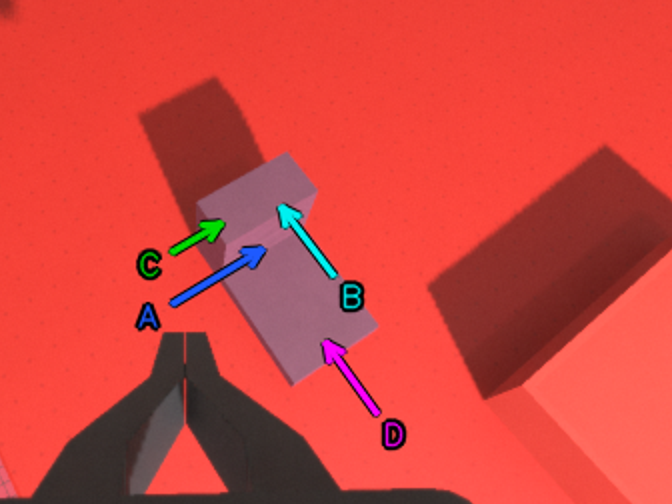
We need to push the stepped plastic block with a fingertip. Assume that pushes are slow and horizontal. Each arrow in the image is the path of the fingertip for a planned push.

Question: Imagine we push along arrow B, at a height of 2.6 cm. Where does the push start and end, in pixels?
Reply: From [333, 275] to [282, 208]

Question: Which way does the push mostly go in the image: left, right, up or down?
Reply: up

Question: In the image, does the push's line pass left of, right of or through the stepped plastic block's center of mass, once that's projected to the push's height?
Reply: Right of it

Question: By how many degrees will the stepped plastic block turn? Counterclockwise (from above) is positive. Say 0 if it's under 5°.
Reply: 21
